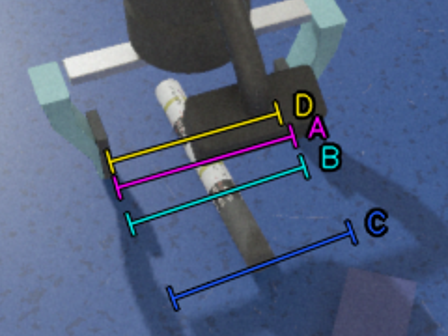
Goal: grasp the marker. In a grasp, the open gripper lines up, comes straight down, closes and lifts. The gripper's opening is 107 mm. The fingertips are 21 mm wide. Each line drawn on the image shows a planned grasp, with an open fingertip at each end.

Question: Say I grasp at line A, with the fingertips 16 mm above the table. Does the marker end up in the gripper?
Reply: No
